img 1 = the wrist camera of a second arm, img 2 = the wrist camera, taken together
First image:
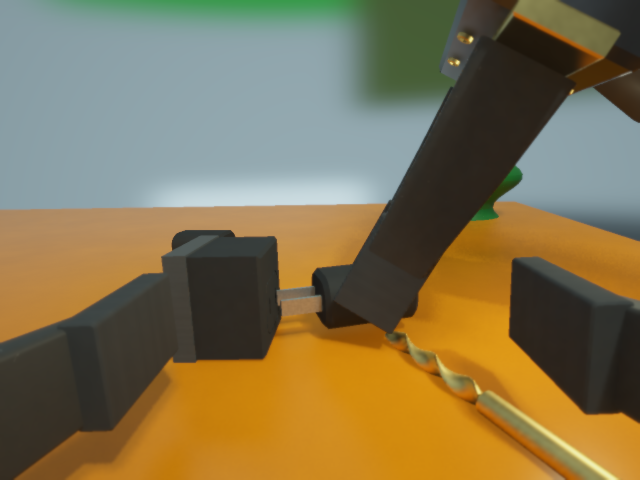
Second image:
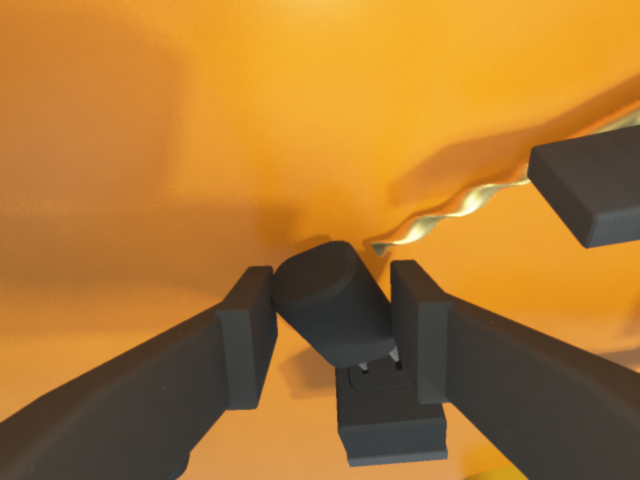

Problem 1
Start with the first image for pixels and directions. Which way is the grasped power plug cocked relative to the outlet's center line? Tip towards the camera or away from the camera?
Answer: Towards
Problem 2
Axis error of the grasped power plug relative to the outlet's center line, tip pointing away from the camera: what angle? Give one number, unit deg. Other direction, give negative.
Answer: -16
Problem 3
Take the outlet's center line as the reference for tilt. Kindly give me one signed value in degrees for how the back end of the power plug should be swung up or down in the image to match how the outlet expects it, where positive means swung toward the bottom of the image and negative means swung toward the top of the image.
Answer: +6°
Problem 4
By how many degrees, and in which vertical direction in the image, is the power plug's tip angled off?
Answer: 6° down
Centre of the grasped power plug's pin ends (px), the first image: (278, 302)
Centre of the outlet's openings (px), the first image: (272, 300)
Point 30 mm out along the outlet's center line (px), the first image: (347, 299)
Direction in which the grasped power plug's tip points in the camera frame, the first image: [-0.97, 0.09, -0.24]
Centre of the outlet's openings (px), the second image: (381, 363)
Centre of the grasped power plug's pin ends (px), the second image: (380, 358)
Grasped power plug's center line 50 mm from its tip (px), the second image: (316, 281)
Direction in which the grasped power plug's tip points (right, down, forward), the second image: [0.48, 0.65, 0.59]
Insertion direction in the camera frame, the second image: [0.20, 0.73, 0.65]
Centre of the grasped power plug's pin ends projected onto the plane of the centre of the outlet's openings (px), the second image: (381, 361)
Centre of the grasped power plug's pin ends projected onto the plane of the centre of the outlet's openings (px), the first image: (273, 303)
